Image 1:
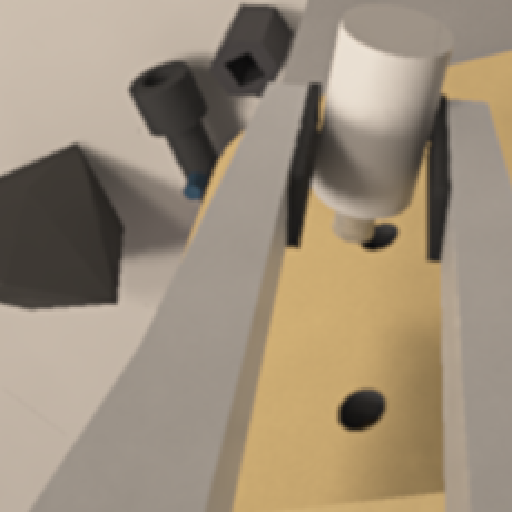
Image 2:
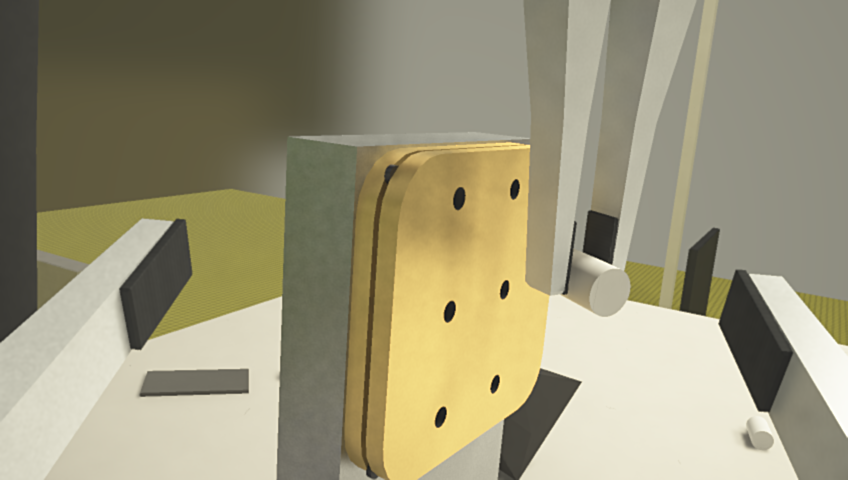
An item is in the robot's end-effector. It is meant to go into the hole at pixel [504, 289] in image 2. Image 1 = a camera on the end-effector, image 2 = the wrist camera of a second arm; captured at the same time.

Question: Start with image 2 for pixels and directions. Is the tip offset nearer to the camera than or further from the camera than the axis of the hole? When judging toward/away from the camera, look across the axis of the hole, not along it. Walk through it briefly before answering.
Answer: Image 2: tip at [542, 259], hole at [504, 289]
Image 1: tip at [352, 230], hole at [379, 236]
Let g be the gap along the axis, d the offset away from image 2's camera, and s the offset downward in image 2
s ≈ -11.5 mm
In image 2 it looks 8.7 mm out along the axis: 0.9 g + 0.44 d + 0.01 s = 8.7
In image 1 it looks -3.0 mm across the axis (right is positive): -0.83 d + 0.56 s = -3.0
Solving: g = 11.8 mm, d = -4.1 mm
Answer: nearer
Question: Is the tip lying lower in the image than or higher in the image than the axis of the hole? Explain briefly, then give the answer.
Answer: Tip at [542, 259], hole at [504, 289]
Gap along the axis ≈ 11.9 mm
Pushed straight in, it lands at [507, 251]
Its miss has a component of 37.4 px toward the top of the picture
Scale that way ≈ 3.26 px/mm
Offset = 37.4 / 3.26 = 11.5 mm
Answer: higher
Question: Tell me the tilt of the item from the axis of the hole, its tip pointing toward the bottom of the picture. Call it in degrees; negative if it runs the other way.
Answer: -10
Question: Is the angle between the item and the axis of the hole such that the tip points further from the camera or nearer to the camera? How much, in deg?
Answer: 27° further
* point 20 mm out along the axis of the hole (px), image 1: [335, 130]
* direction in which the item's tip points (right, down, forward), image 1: [-0.17, 0.85, 0.49]
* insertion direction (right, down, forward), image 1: [0.33, 0.82, 0.46]
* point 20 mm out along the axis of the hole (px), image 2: [564, 304]
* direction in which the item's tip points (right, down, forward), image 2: [-0.44, -0.26, 0.86]
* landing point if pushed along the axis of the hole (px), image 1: [379, 293]
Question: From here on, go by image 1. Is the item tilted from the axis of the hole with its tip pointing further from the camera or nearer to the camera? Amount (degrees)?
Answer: 8° further
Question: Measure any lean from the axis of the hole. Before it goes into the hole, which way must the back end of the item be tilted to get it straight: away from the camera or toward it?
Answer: The back end must be tilted 8° away from the camera.
